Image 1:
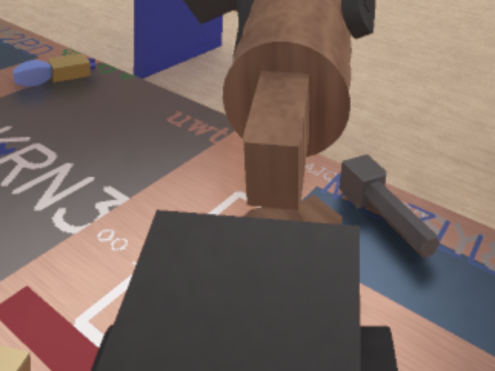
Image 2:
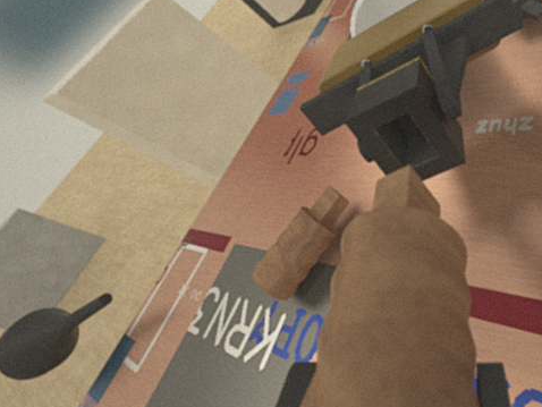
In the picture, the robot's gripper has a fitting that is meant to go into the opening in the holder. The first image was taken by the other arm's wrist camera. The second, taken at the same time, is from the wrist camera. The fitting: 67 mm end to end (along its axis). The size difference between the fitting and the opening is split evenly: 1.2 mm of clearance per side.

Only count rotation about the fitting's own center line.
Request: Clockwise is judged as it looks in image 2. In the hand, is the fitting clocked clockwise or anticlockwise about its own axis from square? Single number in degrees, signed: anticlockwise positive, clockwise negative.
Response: +29
